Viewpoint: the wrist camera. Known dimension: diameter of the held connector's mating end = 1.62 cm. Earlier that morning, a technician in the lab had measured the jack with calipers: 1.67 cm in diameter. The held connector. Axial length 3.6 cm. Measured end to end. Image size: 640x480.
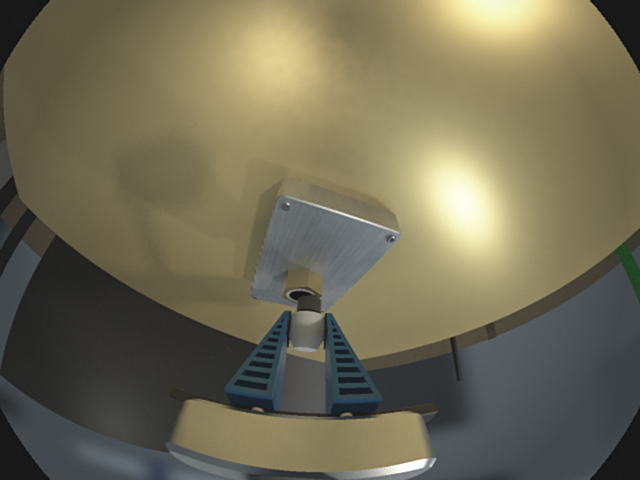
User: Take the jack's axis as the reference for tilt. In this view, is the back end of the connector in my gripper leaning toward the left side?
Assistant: Yes
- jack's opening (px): [301, 296]
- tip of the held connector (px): [310, 297]
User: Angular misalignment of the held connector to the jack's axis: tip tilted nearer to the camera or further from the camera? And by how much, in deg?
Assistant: 3° nearer
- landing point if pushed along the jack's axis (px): [310, 297]
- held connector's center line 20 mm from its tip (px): [307, 325]
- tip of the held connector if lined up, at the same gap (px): [301, 296]
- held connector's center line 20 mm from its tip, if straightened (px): [308, 325]
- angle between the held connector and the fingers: 32°
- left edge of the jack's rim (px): [289, 295]
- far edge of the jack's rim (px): [301, 301]
